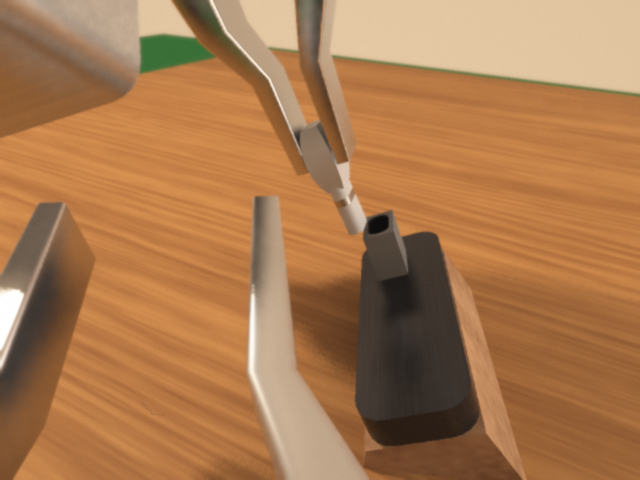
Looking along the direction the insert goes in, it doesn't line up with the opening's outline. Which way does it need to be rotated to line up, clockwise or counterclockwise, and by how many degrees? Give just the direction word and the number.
counterclockwise 7
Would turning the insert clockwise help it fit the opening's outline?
No.
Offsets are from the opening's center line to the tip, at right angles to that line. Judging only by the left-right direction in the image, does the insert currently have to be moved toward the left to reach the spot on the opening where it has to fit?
No
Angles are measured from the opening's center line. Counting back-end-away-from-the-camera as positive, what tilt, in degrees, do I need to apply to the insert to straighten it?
-5 degrees
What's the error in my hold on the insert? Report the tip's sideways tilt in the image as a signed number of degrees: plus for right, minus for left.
3°
